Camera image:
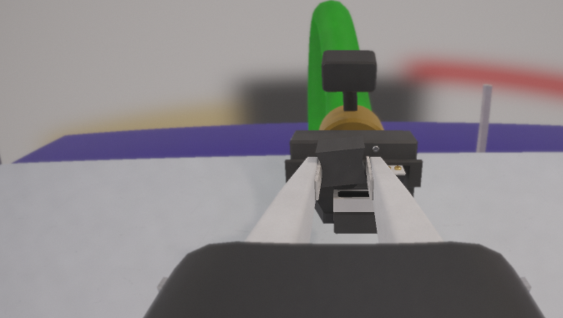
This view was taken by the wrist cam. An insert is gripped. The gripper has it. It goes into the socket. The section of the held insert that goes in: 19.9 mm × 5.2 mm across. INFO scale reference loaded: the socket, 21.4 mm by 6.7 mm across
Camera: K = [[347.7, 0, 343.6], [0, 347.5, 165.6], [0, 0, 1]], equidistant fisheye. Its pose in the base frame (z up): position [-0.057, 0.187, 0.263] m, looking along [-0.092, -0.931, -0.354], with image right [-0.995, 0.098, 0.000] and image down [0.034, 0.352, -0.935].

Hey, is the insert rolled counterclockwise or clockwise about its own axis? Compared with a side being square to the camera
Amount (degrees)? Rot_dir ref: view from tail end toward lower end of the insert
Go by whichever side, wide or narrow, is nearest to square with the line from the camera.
3° clockwise
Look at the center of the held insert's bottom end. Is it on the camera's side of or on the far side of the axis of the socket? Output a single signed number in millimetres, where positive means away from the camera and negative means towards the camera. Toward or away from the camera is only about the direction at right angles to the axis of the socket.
+6.8
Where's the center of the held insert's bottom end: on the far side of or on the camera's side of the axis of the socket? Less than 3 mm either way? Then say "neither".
far side
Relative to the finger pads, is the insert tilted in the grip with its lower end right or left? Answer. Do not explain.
right
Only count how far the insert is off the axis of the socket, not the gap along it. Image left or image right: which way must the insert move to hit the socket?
Image right
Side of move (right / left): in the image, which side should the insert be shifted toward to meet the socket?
Right
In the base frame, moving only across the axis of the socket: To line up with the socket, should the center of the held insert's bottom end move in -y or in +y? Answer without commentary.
+y
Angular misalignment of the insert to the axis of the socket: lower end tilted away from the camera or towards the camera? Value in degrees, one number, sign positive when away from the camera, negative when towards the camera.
0
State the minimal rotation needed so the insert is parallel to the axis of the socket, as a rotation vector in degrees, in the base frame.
[-1, -6, 0]
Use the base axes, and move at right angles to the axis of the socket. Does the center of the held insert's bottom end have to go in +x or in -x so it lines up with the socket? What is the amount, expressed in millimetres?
6.2 mm -x
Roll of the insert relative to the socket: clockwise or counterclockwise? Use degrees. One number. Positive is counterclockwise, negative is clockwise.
0
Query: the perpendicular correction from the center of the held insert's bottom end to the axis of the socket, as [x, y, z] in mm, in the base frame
[-6.2, 7.6, 0.0]
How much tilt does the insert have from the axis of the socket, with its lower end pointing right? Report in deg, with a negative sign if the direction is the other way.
+6
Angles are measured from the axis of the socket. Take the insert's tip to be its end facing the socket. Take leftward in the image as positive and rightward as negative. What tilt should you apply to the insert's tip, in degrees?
6°
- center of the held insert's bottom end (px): (345, 188)
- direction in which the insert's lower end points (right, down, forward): [0.11, 0.93, 0.35]
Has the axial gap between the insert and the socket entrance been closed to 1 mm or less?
yes
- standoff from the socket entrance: 0.7 mm
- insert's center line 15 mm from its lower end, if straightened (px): (345, 164)
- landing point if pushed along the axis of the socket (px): (345, 189)
